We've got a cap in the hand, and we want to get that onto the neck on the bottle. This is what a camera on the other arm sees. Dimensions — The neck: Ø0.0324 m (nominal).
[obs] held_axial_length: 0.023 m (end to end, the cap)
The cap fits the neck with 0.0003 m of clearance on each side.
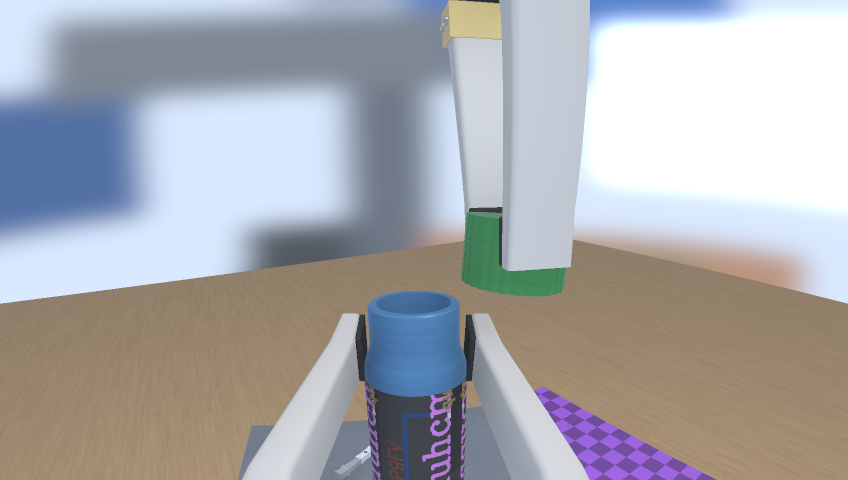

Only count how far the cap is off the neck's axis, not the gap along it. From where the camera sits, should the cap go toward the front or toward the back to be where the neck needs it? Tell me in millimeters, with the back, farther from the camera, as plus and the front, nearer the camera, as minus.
-4.4 mm
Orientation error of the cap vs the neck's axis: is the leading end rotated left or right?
left
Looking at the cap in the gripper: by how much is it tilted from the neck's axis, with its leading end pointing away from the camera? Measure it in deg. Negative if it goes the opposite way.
-1
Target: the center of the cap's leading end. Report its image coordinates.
(512, 282)
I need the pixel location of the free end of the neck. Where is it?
(413, 302)
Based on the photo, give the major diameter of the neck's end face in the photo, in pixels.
89
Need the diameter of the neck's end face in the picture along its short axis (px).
25
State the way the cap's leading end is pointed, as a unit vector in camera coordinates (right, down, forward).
[-0.07, 0.99, 0.13]
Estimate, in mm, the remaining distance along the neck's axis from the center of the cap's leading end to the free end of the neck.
5.6 mm
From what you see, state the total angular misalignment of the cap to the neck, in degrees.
6
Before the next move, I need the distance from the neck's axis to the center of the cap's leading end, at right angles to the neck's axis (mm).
35.0
